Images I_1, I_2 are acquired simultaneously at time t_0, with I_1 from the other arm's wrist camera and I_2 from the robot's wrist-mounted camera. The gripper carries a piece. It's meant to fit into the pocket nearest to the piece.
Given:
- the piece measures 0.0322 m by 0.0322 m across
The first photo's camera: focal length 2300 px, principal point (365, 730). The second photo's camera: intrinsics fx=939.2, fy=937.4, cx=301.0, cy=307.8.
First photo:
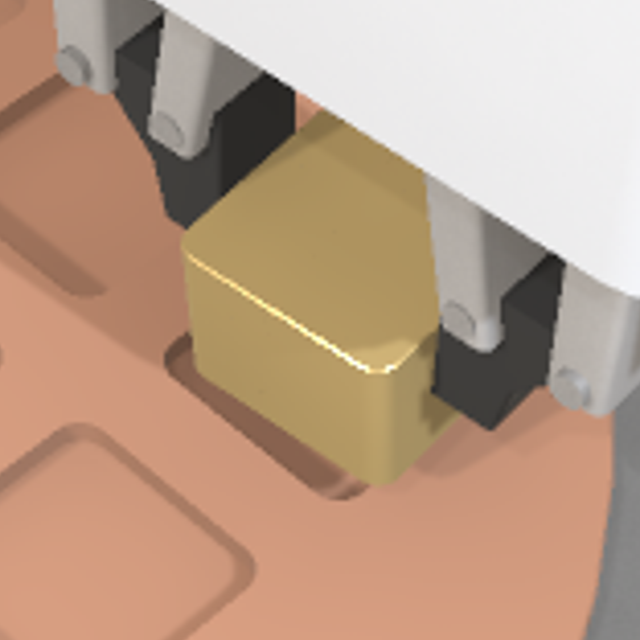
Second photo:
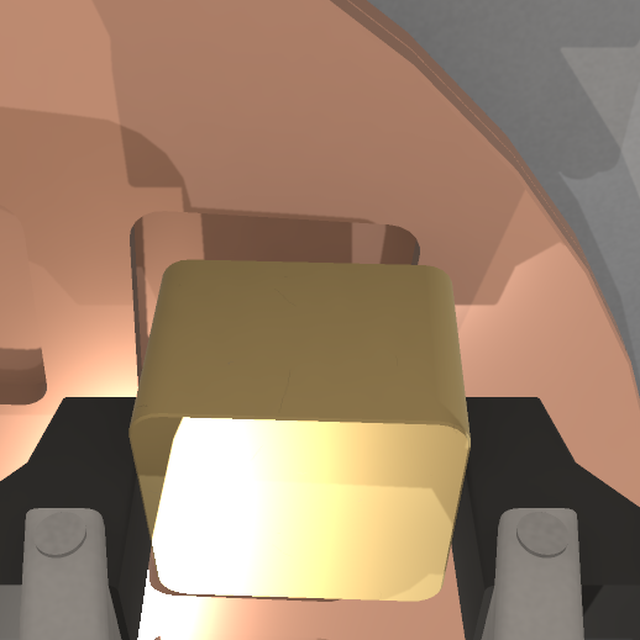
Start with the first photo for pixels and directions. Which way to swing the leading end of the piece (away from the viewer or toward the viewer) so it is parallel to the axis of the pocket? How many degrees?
0°

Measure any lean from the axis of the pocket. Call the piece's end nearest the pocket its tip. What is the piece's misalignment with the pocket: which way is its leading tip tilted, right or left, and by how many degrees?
Right, 3 degrees

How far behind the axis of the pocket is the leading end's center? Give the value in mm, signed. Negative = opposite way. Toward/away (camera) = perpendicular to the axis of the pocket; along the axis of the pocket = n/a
-2.8

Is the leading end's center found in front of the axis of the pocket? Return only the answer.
yes

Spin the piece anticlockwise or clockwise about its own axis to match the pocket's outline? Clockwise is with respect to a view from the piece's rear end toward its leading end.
clockwise

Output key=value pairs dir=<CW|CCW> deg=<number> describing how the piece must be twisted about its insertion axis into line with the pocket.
dir=CW deg=4

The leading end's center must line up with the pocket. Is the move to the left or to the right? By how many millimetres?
left, 3.5 mm

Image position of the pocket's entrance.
(335, 361)

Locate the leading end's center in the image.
(364, 349)

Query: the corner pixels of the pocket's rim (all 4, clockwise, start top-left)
(149, 359), (332, 221), (520, 362), (339, 512)

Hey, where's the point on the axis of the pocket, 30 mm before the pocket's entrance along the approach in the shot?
(343, 197)

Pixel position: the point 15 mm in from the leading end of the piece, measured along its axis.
(362, 269)

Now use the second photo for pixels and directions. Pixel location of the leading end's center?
(306, 362)

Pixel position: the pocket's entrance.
(269, 327)

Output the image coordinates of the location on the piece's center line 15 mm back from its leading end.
(301, 462)

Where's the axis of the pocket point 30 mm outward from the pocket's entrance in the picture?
(262, 527)

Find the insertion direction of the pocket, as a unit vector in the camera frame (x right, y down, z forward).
[0.00, -0.66, 0.75]

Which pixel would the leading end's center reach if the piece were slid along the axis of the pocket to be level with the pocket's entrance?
(306, 328)

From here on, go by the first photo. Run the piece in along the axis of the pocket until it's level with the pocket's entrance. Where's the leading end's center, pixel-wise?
(362, 380)
